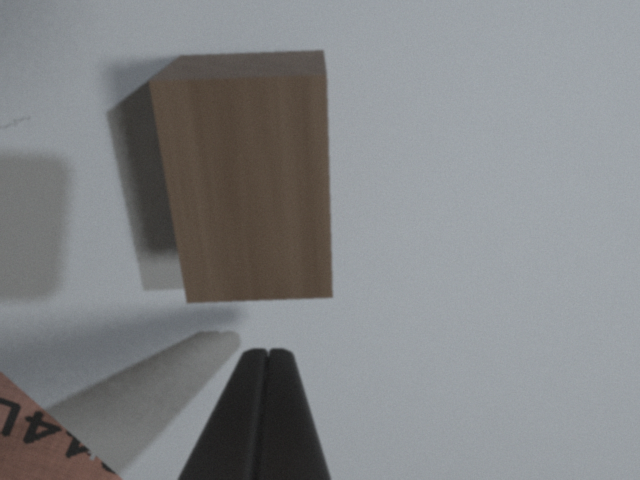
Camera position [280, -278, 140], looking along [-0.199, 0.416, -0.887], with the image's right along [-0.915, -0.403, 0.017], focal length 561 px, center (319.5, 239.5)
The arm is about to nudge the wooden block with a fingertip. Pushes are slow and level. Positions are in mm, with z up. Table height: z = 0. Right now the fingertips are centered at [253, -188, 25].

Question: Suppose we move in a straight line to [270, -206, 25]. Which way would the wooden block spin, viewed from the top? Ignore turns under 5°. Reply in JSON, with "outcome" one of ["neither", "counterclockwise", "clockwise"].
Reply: {"outcome": "clockwise"}
